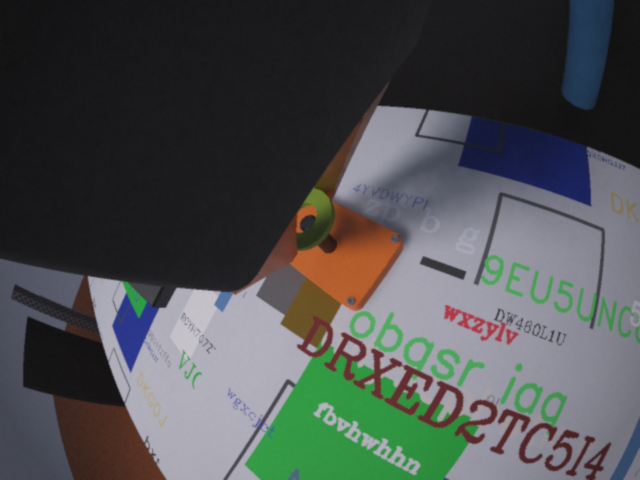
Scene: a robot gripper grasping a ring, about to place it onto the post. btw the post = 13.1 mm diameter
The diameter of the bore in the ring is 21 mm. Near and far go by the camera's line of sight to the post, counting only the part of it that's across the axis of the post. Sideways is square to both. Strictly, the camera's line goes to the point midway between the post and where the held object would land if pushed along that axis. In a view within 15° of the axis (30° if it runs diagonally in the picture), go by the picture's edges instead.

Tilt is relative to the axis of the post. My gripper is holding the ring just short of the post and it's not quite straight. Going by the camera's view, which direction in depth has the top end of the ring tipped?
Toward the camera

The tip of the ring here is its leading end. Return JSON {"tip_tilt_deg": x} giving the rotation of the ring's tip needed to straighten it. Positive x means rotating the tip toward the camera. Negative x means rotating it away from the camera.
{"tip_tilt_deg": 3}

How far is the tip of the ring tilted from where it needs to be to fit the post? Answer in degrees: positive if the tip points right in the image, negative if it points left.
+7°
